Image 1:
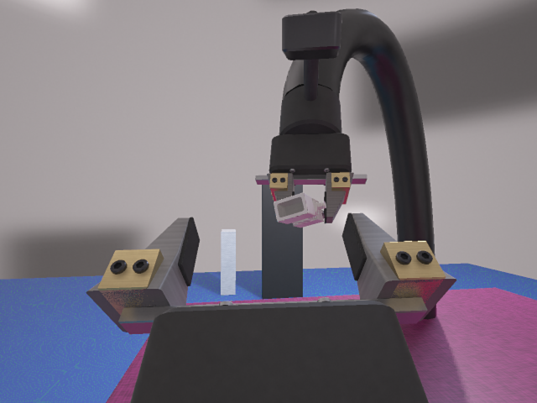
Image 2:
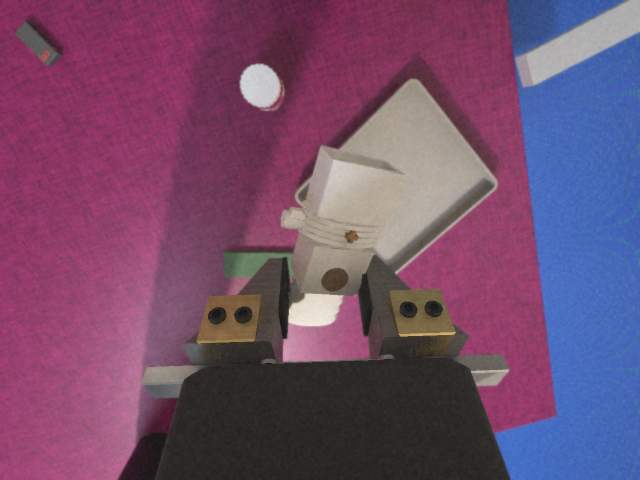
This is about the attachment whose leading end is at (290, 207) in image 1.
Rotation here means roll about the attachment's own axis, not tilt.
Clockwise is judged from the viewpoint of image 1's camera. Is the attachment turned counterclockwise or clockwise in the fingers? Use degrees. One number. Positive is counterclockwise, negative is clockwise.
14

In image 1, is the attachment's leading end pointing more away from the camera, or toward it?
Toward
